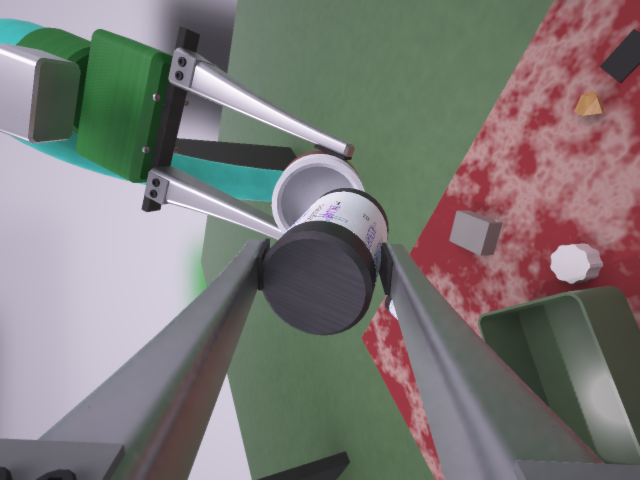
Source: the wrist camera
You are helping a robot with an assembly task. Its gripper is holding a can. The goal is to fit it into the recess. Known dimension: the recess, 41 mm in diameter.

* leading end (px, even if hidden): (348, 226)
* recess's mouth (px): (319, 205)
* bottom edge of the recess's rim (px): (319, 242)
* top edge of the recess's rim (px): (318, 167)
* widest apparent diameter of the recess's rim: 77 px
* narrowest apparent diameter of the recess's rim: 74 px
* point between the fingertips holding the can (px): (325, 256)
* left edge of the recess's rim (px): (280, 205)
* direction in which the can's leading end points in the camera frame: [0.24, -0.35, 0.91]

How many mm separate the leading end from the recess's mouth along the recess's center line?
Hard to tell from nearly end-on: roughly 14 to 36 mm. A side view would settle it.
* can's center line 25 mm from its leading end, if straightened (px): (350, 244)
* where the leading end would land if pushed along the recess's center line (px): (346, 215)

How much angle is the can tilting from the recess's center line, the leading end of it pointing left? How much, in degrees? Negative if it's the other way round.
-12.7

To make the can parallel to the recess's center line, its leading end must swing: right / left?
left

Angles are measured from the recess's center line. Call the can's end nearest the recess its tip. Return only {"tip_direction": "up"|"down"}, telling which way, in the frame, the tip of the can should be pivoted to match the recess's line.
{"tip_direction": "down"}

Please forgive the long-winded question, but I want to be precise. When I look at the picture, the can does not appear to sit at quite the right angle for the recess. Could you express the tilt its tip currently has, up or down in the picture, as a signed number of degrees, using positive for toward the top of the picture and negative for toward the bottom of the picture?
+1.6°

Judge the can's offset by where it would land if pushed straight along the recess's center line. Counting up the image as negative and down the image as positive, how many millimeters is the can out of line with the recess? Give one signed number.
+5 mm

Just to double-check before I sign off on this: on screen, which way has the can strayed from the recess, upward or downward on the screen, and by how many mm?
Downward, 5 mm
